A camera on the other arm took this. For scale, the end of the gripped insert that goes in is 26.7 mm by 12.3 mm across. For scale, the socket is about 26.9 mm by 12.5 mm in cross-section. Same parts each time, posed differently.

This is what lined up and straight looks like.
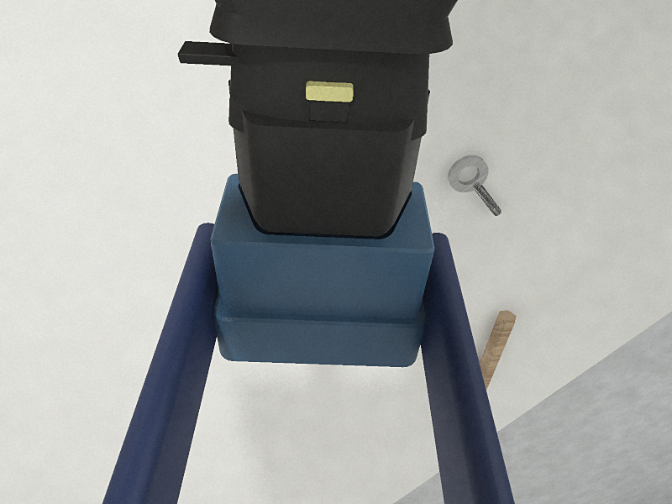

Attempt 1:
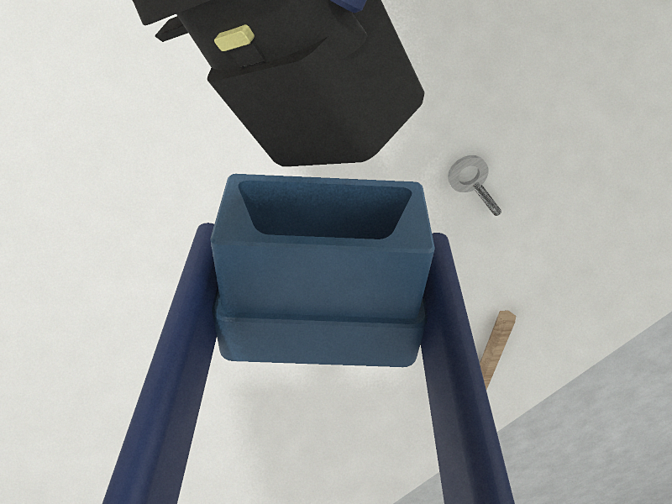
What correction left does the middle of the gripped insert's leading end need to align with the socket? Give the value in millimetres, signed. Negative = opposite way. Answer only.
1.2
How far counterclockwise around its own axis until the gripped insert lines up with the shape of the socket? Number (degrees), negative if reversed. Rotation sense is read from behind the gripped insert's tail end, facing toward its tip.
28.1
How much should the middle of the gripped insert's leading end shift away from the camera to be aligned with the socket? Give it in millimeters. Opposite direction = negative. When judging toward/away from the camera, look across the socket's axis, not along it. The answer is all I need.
-7.7
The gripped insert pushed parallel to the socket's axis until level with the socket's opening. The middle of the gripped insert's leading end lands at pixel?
(334, 178)
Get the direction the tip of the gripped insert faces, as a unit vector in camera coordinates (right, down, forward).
[0.48, 0.57, 0.66]
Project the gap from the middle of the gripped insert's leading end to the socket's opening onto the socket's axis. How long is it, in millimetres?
7.8 mm

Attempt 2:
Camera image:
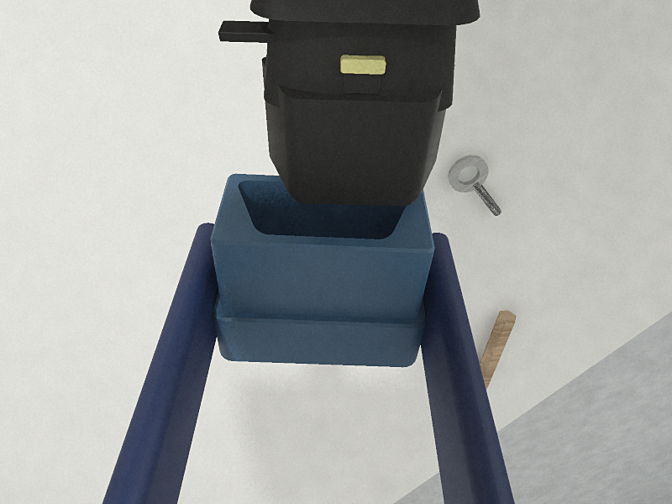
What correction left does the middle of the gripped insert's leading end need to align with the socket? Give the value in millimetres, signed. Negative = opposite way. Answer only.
4.0
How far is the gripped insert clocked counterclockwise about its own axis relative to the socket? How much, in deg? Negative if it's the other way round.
0.4
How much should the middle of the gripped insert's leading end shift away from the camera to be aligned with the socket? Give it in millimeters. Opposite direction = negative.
-5.7
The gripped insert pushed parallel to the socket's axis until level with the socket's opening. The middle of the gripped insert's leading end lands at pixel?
(352, 187)
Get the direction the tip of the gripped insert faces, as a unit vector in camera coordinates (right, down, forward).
[-0.03, 0.71, 0.70]
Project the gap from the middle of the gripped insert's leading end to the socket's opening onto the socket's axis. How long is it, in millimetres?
1.3 mm

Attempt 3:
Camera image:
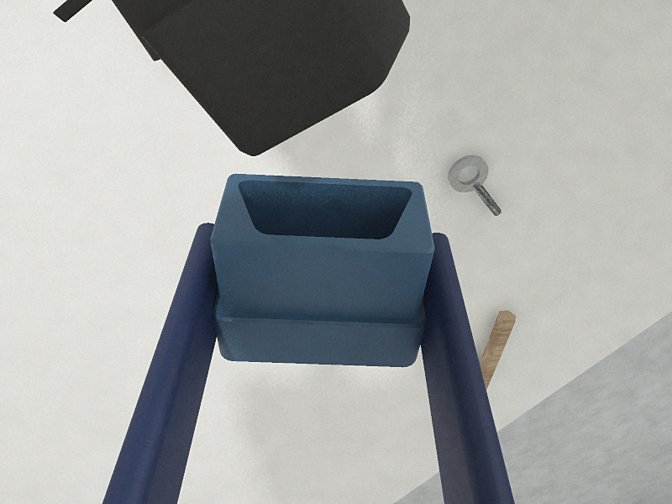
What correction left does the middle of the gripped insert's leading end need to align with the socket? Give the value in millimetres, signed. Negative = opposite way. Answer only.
-1.7
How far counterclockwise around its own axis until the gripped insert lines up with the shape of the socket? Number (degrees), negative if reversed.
1.5
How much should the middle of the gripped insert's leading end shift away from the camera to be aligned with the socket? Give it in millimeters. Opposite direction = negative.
2.8
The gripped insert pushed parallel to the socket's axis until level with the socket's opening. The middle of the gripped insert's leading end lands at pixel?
(312, 220)
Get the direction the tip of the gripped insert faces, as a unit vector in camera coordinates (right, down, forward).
[0.52, 0.62, 0.58]
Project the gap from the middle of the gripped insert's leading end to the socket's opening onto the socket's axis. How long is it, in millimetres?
18.5 mm

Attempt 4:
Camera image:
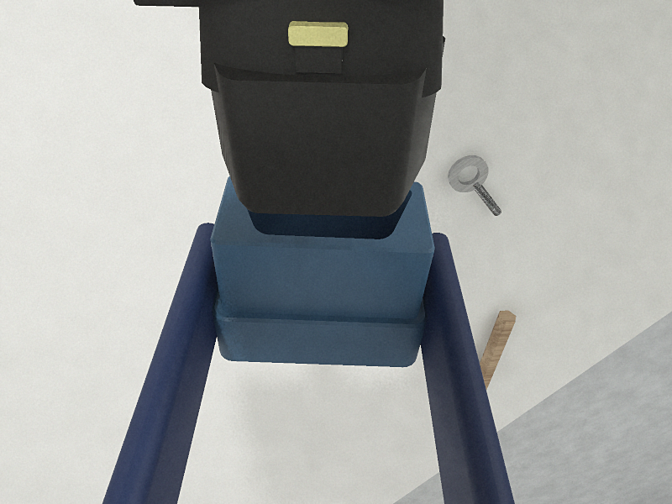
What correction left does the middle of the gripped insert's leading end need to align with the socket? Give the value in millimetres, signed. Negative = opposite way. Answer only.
-0.5
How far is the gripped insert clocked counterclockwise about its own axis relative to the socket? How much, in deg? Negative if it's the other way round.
-0.8
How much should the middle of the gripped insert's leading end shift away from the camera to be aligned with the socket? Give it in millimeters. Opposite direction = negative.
6.7
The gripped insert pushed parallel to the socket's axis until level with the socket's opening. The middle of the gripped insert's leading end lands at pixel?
(320, 238)
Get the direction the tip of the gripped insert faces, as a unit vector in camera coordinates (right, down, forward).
[-0.01, 0.71, 0.71]
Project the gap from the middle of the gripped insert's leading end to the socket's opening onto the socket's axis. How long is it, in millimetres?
9.2 mm

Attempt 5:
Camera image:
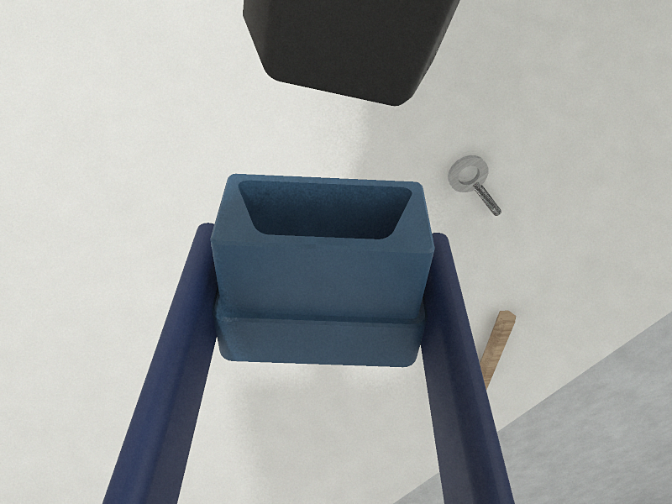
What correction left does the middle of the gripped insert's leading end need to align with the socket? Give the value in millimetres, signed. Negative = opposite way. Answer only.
0.9
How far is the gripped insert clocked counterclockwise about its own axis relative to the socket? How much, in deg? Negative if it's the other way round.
0.0
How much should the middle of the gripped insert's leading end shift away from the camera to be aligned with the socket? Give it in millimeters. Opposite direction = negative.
-6.8
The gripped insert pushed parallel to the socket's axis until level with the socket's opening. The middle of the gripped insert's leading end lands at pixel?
(332, 182)
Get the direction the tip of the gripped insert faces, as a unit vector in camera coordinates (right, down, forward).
[-0.23, 0.55, 0.80]
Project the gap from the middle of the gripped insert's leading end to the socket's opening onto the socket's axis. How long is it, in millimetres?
18.7 mm

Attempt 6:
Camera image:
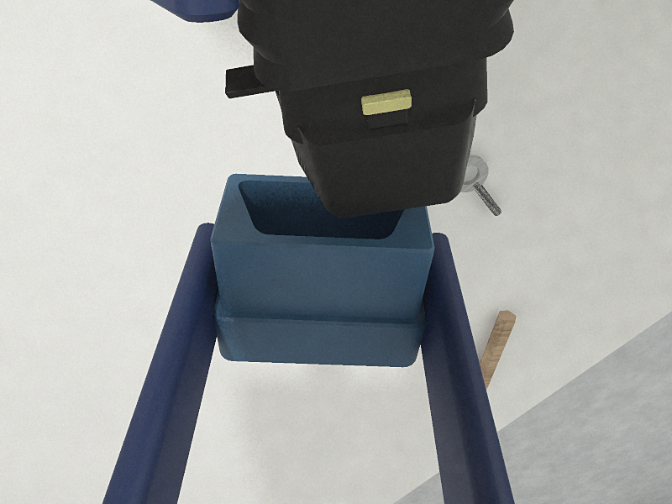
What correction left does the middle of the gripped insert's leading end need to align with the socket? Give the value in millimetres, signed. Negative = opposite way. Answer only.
9.1
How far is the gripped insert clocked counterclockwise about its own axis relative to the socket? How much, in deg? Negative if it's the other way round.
4.5
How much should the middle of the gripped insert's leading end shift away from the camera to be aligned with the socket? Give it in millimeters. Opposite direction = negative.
-4.3
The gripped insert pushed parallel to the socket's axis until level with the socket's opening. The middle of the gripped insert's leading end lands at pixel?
(386, 196)
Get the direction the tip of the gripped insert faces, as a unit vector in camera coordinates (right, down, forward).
[0.14, 0.46, 0.87]
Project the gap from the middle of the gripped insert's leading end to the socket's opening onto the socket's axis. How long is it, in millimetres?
3.5 mm

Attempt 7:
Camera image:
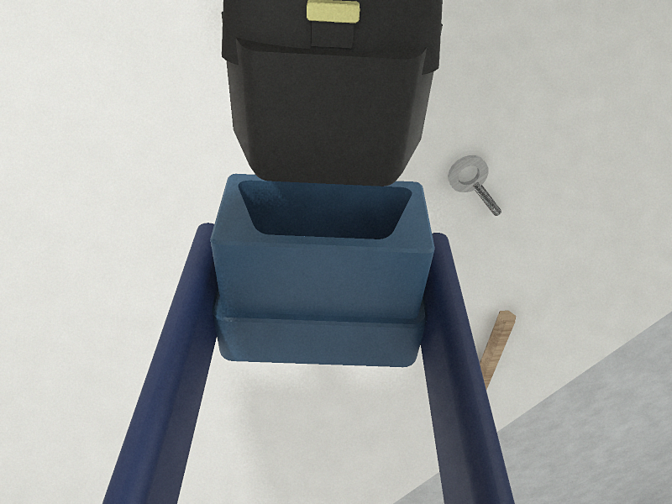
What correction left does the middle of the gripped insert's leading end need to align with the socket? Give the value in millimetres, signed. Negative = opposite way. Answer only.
0.0
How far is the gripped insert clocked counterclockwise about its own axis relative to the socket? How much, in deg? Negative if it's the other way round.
0.0
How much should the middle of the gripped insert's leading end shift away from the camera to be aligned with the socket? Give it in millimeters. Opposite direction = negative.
0.0
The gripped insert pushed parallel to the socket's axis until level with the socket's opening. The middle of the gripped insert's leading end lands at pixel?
(324, 208)
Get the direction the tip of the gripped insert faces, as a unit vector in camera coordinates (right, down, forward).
[-0.05, 0.73, 0.69]
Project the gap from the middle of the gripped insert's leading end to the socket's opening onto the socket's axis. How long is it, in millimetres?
8.7 mm
